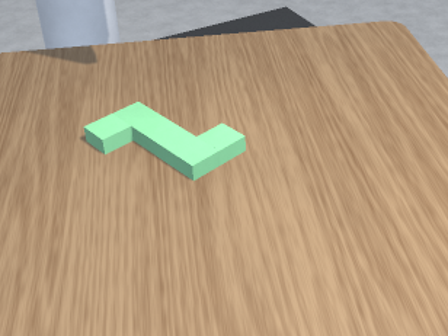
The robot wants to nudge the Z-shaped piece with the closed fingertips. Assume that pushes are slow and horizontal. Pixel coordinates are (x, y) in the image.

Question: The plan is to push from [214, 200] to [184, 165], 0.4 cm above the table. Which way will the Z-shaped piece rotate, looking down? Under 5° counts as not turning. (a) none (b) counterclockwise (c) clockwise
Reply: a
